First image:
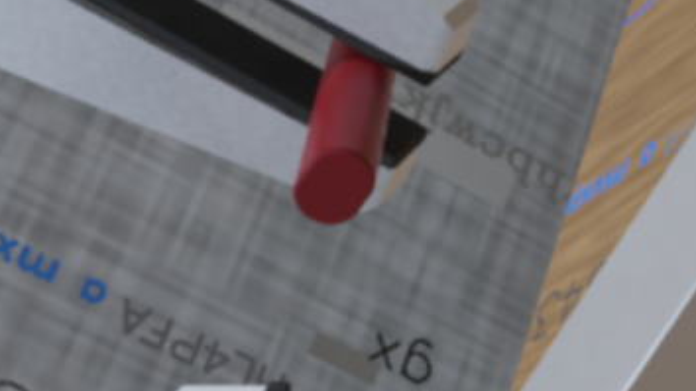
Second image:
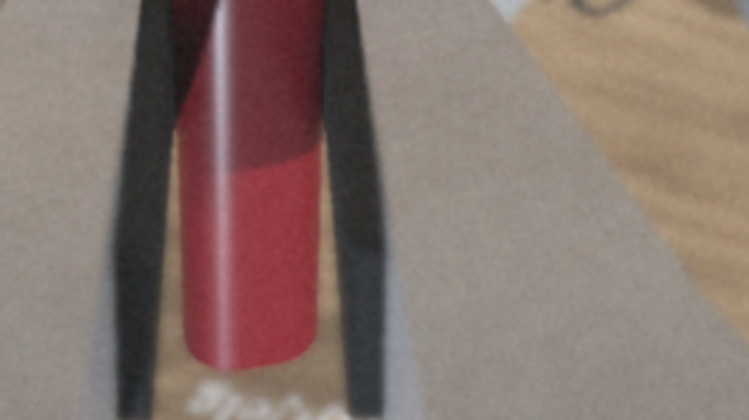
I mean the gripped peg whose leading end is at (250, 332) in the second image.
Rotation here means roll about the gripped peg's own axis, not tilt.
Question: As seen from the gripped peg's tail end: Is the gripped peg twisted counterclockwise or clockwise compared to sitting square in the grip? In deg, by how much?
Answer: Counterclockwise, 12 degrees
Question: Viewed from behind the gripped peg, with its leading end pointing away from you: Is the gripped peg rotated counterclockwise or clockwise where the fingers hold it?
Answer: Counterclockwise
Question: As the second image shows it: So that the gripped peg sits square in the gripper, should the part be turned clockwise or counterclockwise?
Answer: Clockwise
